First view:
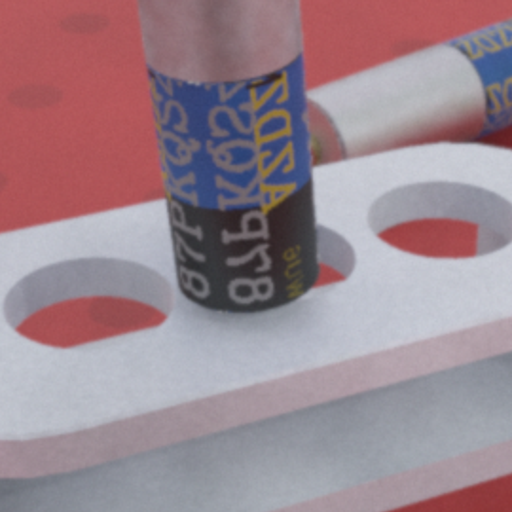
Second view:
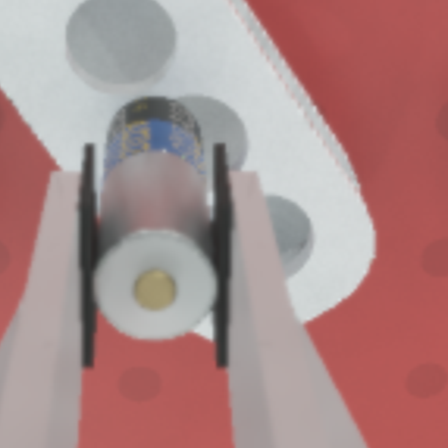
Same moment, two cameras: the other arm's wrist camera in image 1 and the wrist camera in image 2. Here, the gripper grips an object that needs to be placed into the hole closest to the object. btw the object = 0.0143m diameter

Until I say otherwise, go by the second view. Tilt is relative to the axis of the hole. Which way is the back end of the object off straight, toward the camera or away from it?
Toward the camera, by 3.9°.
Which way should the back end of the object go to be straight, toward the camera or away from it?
Away from the camera, by 3.9°.
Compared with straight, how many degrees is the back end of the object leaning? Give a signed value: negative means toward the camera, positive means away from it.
-3.9°
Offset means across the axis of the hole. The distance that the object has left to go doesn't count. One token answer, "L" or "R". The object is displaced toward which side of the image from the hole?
L
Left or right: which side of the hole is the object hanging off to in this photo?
left
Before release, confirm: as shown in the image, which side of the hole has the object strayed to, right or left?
Left
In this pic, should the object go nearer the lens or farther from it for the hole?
Farther
